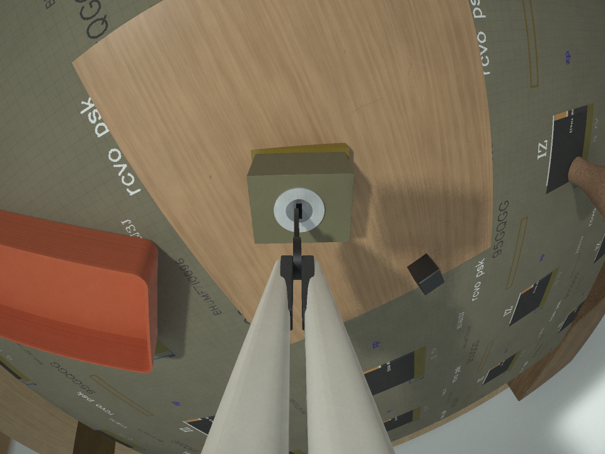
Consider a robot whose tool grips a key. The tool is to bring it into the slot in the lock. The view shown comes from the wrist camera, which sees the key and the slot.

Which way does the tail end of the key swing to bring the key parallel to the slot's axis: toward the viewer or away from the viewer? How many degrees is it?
1° toward
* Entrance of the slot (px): (299, 211)
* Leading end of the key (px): (296, 212)
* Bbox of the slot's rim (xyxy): [296, 203, 302, 218]
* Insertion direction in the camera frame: [-0.01, -0.54, 0.84]
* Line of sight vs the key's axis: 31°
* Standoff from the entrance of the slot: 2.3 mm
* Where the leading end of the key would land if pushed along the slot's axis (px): (296, 210)
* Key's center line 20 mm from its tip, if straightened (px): (295, 232)
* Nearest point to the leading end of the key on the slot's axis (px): (299, 213)
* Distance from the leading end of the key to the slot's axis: 1.7 mm
